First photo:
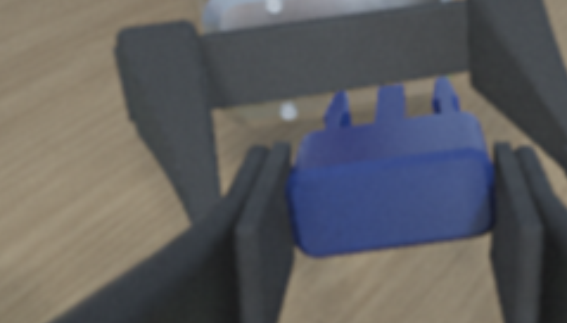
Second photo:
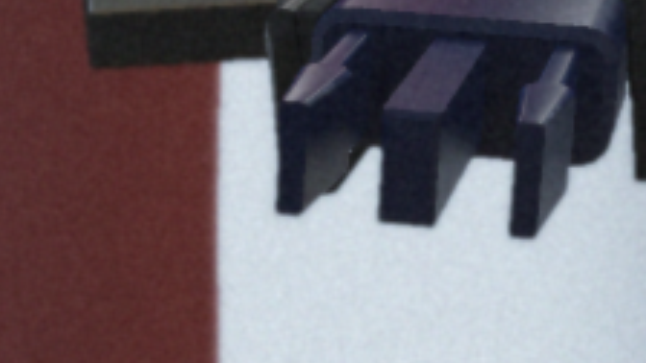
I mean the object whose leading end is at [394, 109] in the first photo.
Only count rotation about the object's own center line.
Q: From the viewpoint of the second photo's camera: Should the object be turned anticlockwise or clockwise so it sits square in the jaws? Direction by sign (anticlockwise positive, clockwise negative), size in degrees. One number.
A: 8

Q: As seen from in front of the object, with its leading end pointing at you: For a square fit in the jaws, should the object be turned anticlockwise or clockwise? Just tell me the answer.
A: anticlockwise

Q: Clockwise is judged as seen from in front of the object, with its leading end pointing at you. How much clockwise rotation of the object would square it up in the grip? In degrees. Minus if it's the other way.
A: -8

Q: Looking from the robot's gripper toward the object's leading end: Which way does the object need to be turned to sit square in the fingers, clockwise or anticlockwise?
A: clockwise
